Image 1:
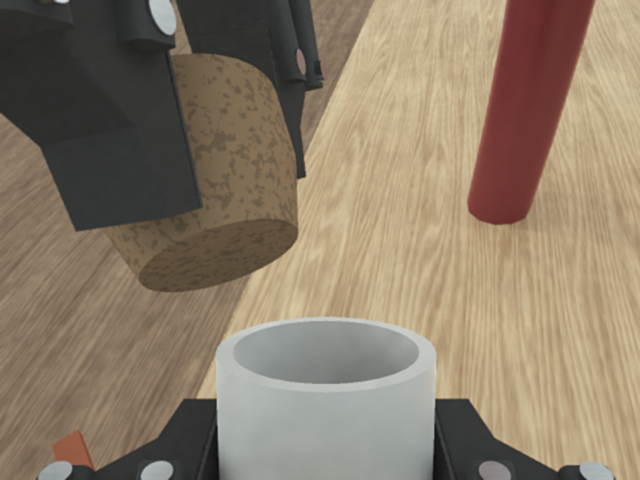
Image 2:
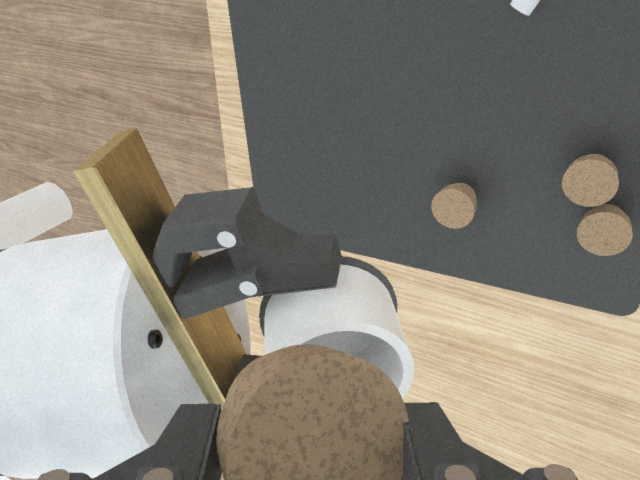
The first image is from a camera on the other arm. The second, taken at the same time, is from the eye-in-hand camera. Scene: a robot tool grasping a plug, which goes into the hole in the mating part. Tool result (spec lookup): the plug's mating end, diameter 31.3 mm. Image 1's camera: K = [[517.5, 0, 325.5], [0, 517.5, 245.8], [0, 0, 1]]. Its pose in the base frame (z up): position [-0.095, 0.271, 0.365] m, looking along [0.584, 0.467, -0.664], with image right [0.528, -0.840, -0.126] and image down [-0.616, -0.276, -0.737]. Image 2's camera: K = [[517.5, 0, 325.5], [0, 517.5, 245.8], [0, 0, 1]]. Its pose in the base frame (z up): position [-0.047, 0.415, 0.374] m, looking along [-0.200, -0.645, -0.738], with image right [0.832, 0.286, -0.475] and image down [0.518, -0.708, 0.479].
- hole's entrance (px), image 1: (325, 346)
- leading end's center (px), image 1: (222, 258)
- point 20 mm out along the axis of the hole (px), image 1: (325, 232)
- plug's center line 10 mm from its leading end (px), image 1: (203, 200)
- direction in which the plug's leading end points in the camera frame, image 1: [0.36, 0.89, -0.30]
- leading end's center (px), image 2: (280, 407)
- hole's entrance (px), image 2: (340, 380)
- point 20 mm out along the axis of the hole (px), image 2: (352, 447)
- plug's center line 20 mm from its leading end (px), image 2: (317, 444)
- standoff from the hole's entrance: 17.5 mm
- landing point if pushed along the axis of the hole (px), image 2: (277, 349)
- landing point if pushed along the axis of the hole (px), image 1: (225, 372)
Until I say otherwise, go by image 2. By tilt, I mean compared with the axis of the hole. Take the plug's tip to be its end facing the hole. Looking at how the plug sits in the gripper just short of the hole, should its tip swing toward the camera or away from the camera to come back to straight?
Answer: Its tip should swing 27.2° toward the camera.
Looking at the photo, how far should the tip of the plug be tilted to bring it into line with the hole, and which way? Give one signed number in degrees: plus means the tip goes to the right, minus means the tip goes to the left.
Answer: 20.0°
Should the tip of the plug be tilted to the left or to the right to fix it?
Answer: The tip should be tilted to the right.
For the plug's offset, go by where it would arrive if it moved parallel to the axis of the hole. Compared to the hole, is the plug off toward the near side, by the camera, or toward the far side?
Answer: Toward the near side, 12.7 mm.
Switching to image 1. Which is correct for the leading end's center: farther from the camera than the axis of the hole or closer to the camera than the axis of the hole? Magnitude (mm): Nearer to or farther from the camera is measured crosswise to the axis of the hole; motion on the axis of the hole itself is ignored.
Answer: closer, 10.1 mm
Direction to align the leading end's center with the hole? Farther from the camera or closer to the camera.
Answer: farther
